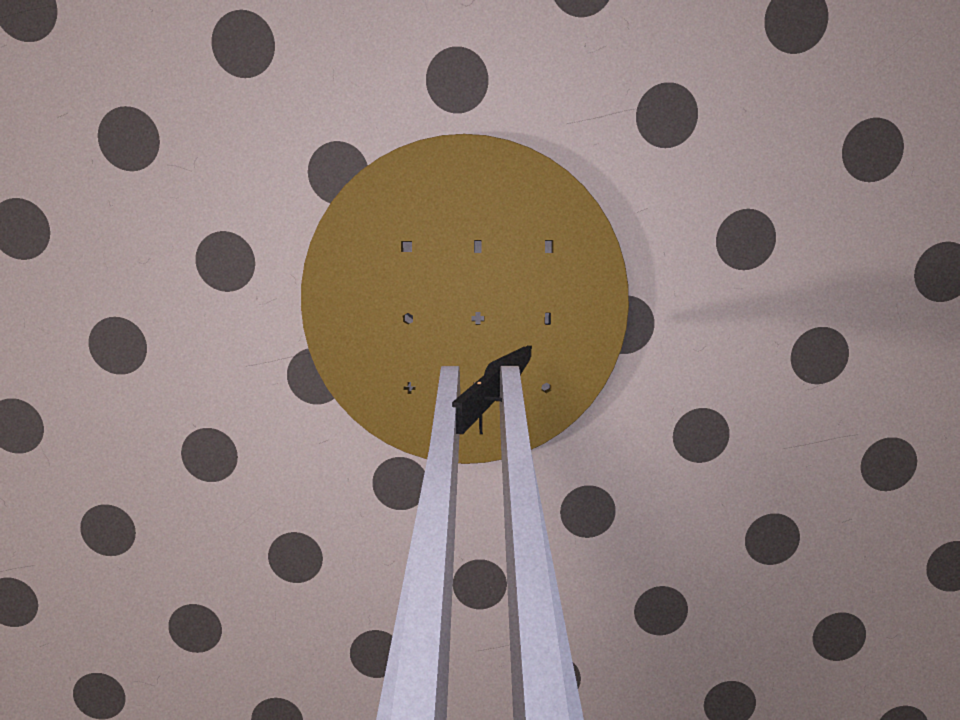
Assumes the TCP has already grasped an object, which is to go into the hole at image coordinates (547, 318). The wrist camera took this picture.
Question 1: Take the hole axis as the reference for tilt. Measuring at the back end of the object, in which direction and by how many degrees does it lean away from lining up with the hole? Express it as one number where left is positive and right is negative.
+20°
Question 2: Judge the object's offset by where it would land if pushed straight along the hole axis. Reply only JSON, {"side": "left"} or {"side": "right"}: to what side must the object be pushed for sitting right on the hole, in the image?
{"side": "right"}
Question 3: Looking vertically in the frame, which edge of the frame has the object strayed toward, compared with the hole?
The bottom edge
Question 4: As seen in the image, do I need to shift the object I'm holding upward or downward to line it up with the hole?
upward
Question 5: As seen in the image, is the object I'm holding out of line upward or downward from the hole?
downward
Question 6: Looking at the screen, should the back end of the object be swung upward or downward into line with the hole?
upward
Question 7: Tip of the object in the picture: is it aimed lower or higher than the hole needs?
higher
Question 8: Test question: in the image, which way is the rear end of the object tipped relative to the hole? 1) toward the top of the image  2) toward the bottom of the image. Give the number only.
2
